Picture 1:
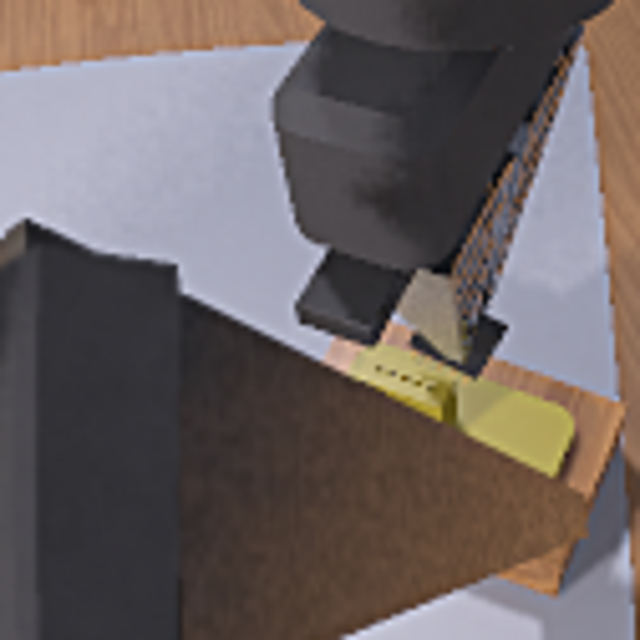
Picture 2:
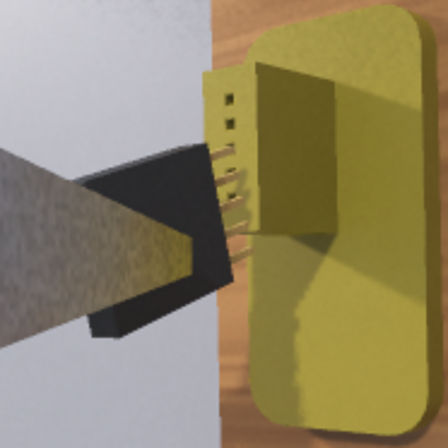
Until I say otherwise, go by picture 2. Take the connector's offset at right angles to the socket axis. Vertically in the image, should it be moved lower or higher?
Higher
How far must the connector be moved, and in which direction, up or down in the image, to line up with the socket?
6.8 mm up
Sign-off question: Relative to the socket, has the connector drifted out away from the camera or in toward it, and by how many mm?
In toward the camera, 5.3 mm
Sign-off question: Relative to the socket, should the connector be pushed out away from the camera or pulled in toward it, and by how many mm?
Out away from the camera, 5.3 mm
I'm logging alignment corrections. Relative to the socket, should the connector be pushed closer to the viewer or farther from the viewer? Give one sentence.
It should be pushed farther from the viewer.
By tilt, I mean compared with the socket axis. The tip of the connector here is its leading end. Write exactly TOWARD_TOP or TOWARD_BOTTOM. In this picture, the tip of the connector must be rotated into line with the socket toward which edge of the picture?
TOWARD_BOTTOM
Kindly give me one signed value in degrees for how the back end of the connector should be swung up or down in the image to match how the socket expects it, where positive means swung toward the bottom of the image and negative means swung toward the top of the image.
-16°
